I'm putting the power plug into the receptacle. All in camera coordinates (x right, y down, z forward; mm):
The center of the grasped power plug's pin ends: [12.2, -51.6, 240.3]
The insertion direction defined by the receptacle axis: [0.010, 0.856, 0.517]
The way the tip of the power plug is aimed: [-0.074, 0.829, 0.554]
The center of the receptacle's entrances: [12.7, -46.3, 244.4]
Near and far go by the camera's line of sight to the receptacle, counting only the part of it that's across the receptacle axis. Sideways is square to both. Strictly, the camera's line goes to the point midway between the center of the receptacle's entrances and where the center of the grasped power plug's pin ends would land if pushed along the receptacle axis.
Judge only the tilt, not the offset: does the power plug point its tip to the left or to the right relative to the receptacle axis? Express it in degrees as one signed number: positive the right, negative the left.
-5
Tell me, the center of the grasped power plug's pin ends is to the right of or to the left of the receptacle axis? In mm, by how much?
0 mm
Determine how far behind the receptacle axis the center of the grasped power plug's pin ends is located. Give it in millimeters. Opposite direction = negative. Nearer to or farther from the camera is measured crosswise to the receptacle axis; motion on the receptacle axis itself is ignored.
-1
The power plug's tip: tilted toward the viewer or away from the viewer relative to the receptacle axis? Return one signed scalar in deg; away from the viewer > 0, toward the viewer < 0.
2
